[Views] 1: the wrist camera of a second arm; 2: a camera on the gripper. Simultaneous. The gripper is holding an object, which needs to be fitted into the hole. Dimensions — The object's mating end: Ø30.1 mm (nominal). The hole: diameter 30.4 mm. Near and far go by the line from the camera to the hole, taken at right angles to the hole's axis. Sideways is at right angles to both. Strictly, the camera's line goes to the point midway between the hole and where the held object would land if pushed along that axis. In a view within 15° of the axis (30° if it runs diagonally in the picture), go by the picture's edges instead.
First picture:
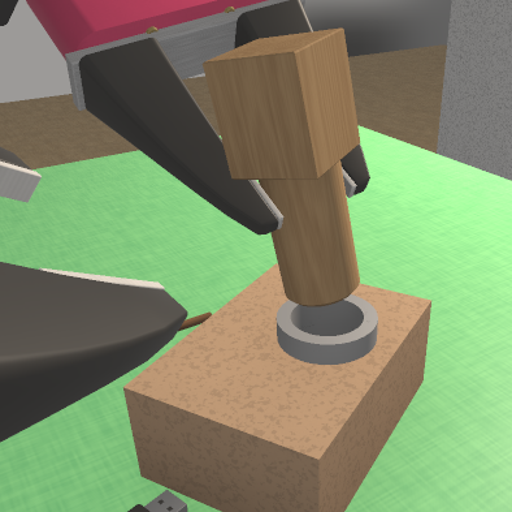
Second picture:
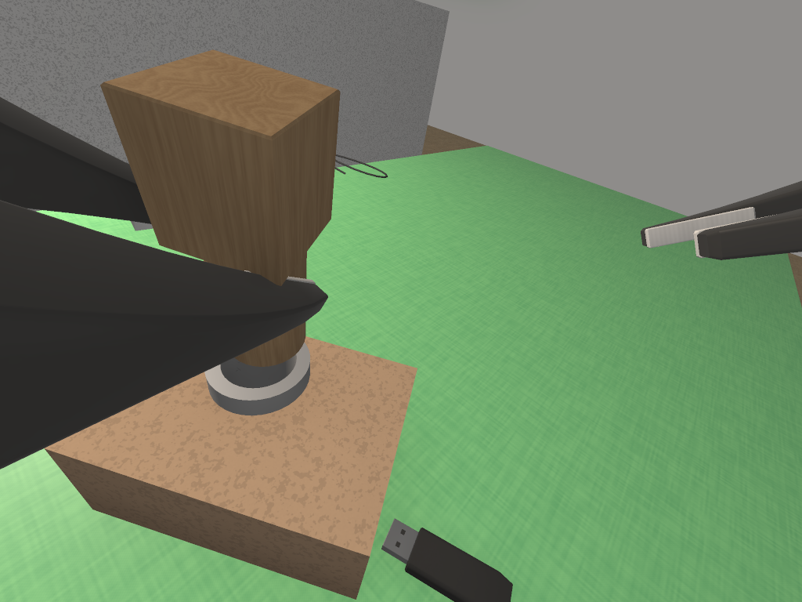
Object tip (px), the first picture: [323, 289]
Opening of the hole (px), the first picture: [327, 316]
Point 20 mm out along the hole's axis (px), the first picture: [327, 273]
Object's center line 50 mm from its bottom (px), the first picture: [298, 168]
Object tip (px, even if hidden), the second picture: [267, 337]
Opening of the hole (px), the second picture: [259, 359]
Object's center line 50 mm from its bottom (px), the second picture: [255, 238]
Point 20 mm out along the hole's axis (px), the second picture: [256, 324]
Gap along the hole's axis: 14.7 mm
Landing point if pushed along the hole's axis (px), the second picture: [269, 362]
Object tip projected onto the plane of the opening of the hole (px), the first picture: [322, 320]
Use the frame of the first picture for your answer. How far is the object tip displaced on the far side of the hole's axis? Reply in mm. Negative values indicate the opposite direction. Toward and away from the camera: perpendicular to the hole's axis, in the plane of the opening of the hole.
-3.9
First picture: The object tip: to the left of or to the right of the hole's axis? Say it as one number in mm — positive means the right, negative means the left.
-1.7
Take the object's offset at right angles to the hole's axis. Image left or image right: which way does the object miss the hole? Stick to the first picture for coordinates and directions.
Image left
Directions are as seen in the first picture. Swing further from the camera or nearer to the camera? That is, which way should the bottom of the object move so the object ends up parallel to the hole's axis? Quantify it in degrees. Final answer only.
0°
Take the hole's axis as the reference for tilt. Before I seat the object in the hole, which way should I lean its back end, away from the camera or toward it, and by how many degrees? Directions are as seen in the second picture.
Away from the camera, by 10 degrees.
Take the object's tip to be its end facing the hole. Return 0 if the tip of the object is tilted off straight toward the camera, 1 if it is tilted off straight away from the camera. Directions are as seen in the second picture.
1
